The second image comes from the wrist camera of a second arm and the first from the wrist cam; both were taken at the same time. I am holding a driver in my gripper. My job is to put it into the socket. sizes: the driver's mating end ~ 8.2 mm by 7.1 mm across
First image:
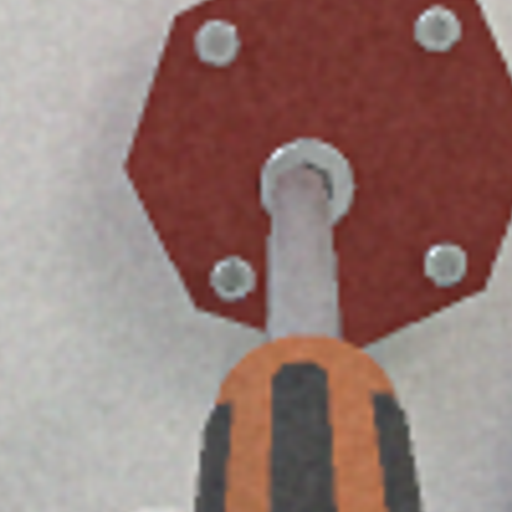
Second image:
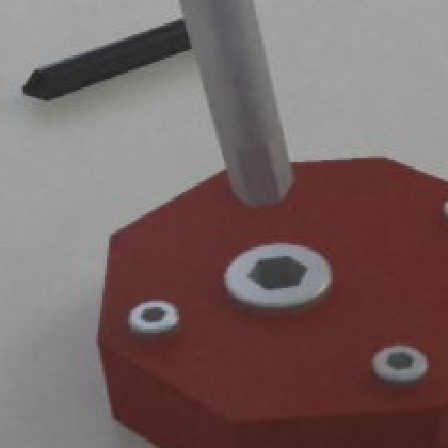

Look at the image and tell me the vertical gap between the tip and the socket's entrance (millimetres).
11.9 mm
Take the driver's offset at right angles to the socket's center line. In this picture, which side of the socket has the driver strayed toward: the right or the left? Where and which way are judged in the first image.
It has strayed toward the left.
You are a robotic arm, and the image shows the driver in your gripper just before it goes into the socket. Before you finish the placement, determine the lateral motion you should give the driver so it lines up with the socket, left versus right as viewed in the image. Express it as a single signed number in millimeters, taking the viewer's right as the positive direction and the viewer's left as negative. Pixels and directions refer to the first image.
+2.0 mm
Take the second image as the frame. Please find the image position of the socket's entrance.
(277, 272)
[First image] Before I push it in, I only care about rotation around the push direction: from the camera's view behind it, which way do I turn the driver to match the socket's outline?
Counterclockwise
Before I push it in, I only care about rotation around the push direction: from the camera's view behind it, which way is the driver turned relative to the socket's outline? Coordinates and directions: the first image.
Clockwise
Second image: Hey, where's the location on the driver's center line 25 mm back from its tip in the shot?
(222, 26)
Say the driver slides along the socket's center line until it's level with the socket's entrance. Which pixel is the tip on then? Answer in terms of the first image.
(294, 177)
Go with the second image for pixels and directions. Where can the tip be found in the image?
(264, 189)
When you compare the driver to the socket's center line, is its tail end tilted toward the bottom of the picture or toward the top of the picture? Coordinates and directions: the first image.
Down
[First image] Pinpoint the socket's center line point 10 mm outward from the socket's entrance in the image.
(312, 198)
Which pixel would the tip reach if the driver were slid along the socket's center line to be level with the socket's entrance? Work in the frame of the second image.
(269, 263)
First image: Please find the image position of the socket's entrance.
(307, 187)
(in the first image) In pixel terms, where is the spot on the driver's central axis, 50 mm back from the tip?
(304, 353)
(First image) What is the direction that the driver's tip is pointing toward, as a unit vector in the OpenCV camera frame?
[0.02, -0.37, 0.93]
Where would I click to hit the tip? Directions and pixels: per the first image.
(299, 188)
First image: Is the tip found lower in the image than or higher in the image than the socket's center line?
Higher
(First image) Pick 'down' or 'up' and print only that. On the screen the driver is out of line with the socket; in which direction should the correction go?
down
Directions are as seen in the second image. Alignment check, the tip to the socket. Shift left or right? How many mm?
Right, 1.1 mm
